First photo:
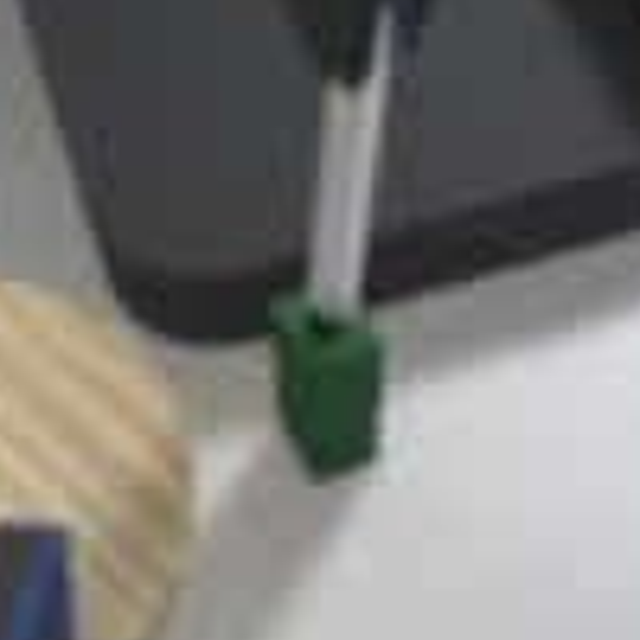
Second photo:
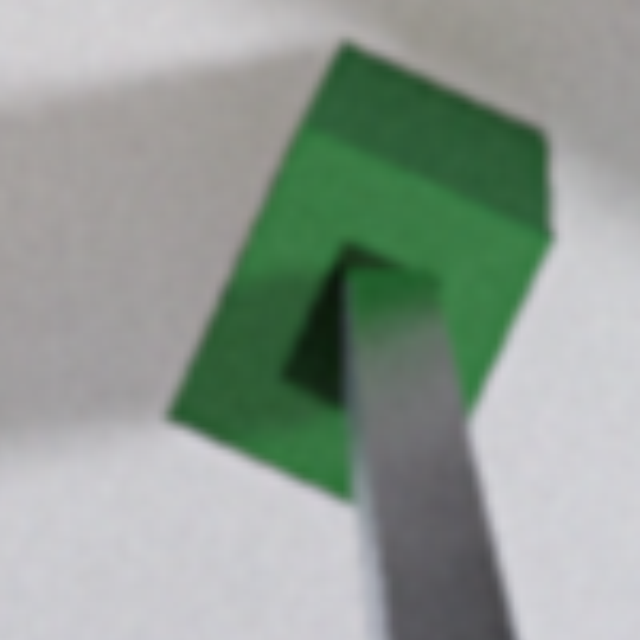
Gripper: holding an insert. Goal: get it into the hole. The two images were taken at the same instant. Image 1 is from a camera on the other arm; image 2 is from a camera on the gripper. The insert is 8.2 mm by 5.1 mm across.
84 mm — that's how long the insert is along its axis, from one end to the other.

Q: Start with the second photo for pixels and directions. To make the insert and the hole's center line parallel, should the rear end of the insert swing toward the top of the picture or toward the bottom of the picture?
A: Up
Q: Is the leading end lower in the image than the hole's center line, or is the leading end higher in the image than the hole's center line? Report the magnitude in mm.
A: 0.2 mm higher
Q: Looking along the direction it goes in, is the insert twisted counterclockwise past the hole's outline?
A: Yes.
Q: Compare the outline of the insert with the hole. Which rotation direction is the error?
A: Counterclockwise
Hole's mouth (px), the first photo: (326, 322)
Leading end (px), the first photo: (331, 310)
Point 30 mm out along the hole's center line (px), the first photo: (324, 231)
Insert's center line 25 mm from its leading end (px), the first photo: (340, 230)
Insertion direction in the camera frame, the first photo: [0.02, 0.68, 0.73]
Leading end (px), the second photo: (388, 336)
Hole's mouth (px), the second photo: (357, 332)
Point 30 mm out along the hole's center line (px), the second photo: (325, 458)
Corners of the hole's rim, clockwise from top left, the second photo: (342, 241), (436, 284), (371, 423), (278, 380)
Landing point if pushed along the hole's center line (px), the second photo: (389, 329)
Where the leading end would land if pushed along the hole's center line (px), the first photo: (331, 316)
